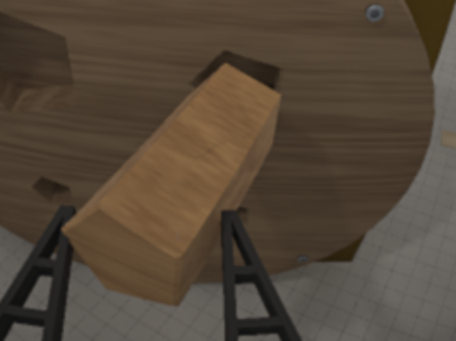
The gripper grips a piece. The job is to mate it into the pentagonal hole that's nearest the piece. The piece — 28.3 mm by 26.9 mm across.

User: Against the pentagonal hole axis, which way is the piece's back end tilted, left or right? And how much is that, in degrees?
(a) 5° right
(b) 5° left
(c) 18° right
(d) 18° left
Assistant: d

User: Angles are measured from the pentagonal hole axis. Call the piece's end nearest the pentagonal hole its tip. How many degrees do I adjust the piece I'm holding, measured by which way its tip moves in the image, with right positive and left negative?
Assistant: -18°

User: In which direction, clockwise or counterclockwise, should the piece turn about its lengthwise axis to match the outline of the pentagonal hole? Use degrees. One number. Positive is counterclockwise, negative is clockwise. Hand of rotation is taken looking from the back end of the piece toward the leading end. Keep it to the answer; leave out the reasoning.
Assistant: 1

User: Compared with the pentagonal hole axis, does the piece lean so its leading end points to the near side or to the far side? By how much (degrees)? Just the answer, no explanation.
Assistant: Far side, 11°

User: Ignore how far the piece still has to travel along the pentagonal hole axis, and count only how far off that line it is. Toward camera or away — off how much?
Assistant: 4.7 mm toward the camera.

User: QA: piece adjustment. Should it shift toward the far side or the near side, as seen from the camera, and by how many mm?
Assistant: Far side, 4.7 mm
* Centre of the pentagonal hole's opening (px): (238, 89)
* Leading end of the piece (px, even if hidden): (236, 108)
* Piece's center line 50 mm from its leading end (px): (152, 222)
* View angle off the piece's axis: 37°
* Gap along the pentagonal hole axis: 13.2 mm
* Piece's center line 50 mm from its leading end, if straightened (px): (221, 264)
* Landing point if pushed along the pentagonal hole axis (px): (239, 78)
